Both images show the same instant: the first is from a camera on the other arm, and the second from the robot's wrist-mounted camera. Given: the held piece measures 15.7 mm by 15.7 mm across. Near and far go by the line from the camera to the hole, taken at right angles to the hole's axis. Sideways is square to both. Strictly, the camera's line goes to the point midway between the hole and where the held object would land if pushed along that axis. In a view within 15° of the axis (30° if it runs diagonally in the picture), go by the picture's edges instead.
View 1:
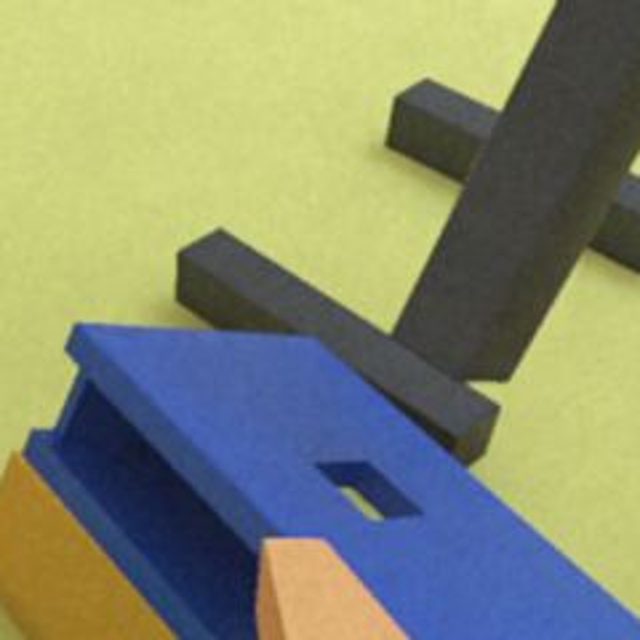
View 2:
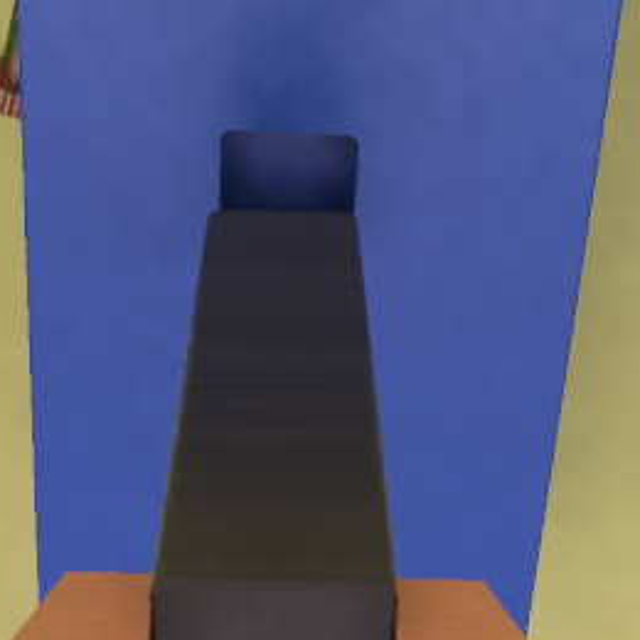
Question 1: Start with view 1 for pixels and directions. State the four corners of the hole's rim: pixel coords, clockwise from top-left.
(310, 462), (367, 460), (427, 515), (371, 520)

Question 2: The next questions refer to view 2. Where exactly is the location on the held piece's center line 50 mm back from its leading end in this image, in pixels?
(276, 465)

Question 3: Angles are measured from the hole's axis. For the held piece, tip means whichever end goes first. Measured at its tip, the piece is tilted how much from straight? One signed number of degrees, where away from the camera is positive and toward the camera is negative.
+5°

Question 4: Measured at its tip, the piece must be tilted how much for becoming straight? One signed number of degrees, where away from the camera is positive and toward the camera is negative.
-5°

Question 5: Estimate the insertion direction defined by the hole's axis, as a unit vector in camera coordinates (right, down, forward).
[0.04, -0.59, 0.81]

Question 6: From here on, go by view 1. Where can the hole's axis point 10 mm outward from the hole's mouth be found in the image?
(398, 441)

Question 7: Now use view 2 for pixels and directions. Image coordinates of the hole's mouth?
(286, 201)

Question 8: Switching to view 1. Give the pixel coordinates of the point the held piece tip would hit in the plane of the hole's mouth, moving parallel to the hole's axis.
(368, 488)

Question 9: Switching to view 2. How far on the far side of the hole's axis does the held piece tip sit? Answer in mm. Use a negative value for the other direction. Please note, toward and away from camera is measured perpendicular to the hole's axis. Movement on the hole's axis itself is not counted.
0

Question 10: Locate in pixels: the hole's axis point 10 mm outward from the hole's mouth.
(285, 231)

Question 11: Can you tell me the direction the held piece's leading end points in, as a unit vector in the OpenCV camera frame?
[0.02, -0.51, 0.86]

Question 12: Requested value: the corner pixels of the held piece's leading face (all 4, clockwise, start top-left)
(211, 213), (353, 215), (347, 353), (211, 350)

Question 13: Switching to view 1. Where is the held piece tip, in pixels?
(448, 360)

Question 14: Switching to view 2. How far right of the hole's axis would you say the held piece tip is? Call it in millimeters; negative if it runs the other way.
0

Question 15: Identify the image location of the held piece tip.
(281, 284)

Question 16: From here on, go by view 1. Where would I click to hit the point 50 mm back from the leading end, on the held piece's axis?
(622, 35)

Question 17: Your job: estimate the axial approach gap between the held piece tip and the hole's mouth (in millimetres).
26 mm

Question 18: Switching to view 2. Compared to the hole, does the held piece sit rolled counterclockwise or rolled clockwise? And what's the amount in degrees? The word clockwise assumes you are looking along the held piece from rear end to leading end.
Counterclockwise, 2°

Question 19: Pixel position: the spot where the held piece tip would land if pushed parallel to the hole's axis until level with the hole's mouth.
(285, 200)

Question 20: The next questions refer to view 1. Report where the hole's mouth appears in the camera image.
(369, 489)
